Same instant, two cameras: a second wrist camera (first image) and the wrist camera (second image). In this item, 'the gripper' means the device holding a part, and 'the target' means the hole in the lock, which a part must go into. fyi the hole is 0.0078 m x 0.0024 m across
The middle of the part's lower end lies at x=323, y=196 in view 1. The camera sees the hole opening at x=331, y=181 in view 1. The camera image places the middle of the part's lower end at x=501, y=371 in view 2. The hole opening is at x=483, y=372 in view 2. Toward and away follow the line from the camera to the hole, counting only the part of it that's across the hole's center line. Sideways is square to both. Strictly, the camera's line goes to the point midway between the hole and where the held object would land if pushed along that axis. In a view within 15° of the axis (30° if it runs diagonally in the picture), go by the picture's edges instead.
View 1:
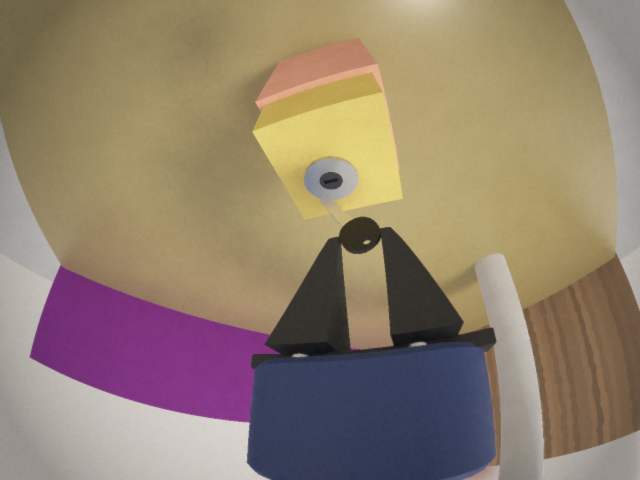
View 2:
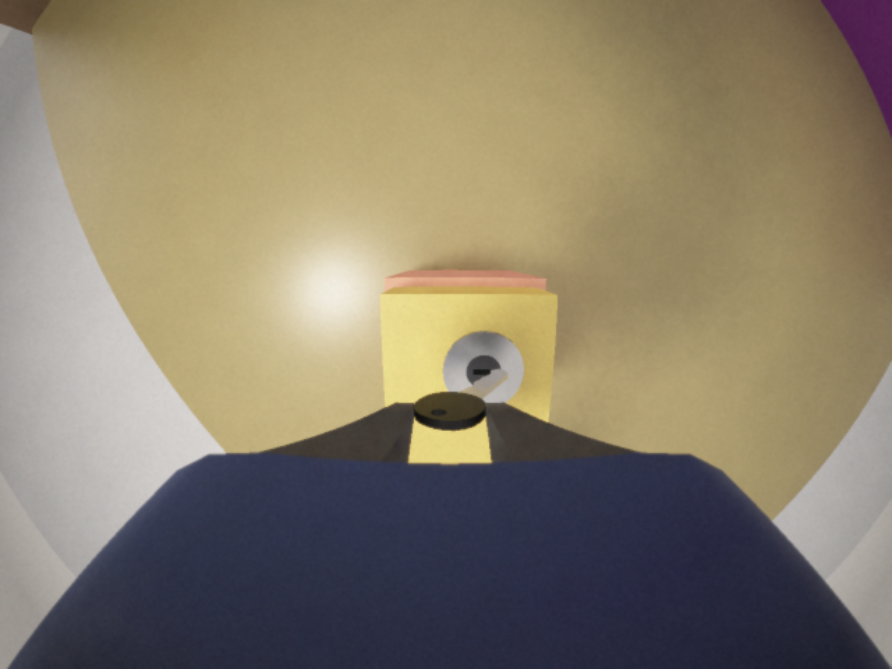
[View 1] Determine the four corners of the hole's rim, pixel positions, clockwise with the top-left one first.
x=323, y=181, x=337, y=177, x=338, y=180, x=325, y=184
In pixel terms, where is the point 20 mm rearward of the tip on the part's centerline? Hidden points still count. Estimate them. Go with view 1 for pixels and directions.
x=341, y=215
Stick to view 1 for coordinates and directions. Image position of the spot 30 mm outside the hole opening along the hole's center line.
x=331, y=221
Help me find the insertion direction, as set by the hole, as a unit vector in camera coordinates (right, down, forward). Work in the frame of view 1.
[0.01, -0.81, 0.58]
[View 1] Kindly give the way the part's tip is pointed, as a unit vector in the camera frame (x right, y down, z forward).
[-0.46, -0.61, 0.64]
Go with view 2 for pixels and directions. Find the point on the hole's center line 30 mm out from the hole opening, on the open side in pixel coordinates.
x=492, y=403
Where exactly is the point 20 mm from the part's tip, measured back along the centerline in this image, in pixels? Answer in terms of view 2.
x=476, y=390
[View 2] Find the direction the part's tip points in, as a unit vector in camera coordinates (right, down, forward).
[0.50, -0.21, 0.84]
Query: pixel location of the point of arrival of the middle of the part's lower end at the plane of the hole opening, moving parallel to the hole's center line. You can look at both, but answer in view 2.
x=498, y=365
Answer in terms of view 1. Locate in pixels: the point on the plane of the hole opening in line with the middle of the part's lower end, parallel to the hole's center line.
x=323, y=186
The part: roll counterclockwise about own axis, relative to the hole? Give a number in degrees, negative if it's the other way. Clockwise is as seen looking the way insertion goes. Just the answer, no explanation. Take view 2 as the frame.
0.0
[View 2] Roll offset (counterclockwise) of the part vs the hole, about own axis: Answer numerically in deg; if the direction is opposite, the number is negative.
0.0
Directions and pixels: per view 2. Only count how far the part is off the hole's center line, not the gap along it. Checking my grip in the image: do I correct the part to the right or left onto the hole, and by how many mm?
Left, 6.1 mm
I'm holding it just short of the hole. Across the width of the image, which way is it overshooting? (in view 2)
To the right.
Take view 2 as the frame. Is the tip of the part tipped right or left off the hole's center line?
Right
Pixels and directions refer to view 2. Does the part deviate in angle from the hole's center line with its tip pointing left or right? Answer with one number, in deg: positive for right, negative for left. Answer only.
28.0
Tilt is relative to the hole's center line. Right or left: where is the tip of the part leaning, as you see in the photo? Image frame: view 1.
left
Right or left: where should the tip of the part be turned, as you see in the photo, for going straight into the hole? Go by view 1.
right
